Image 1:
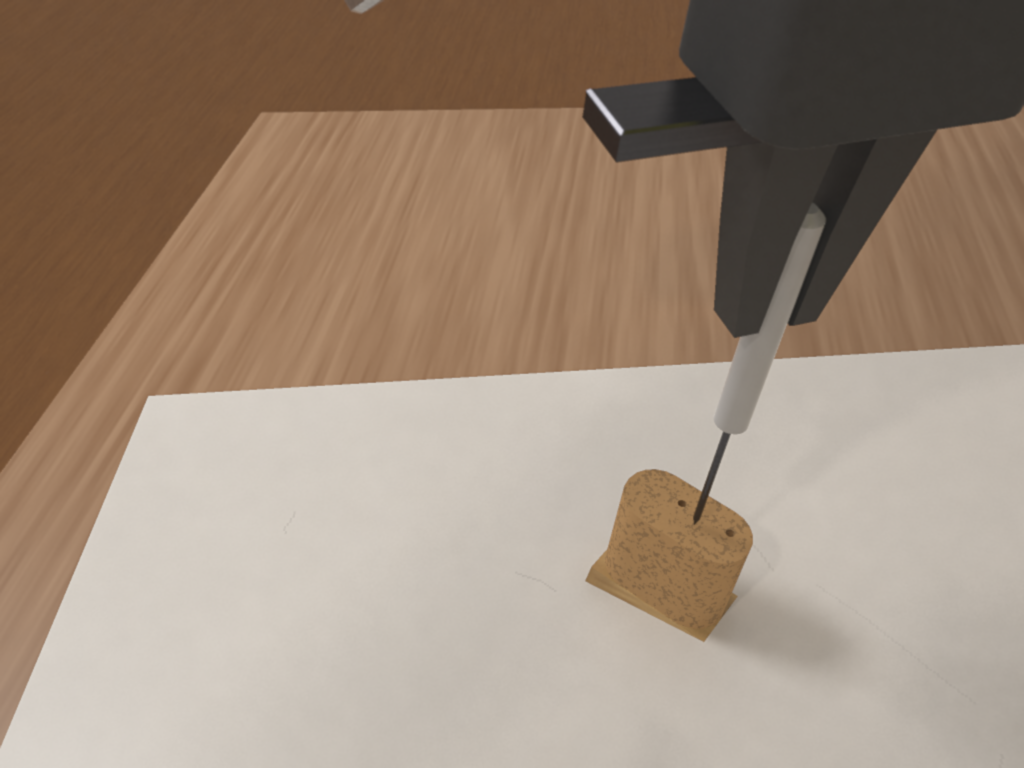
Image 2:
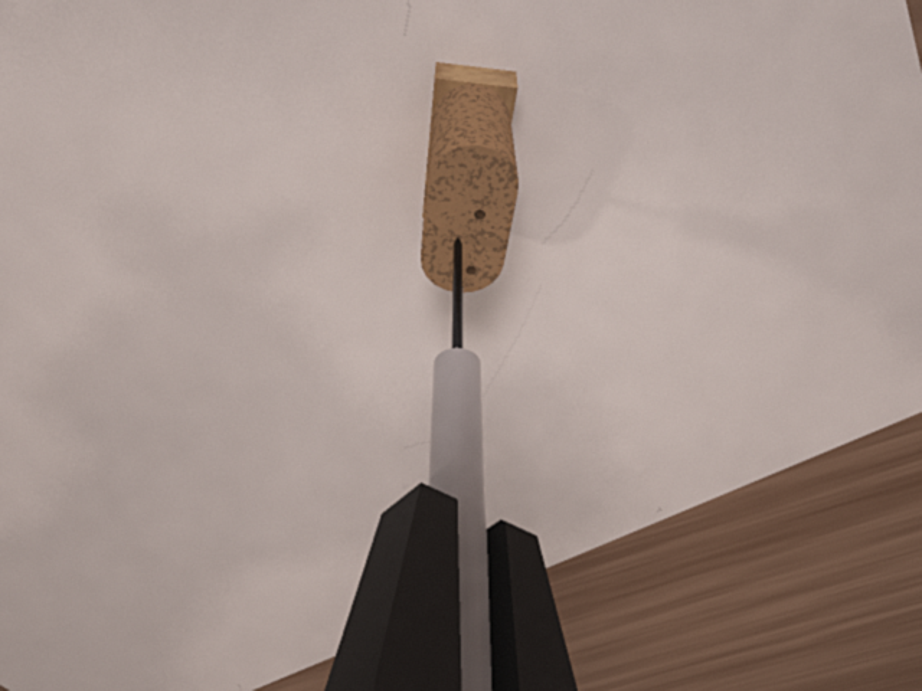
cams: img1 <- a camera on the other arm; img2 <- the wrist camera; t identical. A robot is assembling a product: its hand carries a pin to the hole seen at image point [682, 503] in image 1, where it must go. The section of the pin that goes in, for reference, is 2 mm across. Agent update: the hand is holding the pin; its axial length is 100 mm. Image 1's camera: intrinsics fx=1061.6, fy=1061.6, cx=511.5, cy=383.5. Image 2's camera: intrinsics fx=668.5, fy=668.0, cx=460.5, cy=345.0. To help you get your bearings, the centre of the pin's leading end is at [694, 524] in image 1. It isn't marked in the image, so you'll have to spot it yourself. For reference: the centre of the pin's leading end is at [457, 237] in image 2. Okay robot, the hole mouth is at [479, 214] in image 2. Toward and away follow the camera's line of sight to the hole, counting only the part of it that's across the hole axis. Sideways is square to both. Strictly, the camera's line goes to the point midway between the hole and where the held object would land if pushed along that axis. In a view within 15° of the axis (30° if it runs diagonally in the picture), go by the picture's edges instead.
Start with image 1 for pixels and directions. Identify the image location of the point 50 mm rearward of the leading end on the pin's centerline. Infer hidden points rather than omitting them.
[742, 390]
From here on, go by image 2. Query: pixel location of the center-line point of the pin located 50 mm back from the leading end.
[456, 410]
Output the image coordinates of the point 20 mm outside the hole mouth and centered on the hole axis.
[481, 271]
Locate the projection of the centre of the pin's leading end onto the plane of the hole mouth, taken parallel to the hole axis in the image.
[457, 236]
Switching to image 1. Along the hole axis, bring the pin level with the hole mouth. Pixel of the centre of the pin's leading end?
[694, 524]
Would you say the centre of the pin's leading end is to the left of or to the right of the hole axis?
Right
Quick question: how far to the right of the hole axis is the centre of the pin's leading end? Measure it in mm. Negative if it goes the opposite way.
4.7
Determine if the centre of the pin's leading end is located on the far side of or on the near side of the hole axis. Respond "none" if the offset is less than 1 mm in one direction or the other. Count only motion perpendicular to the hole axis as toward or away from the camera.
Near side
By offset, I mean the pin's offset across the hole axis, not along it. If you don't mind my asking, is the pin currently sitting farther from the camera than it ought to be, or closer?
closer
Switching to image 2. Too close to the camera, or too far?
Too far.
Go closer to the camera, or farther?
Closer.
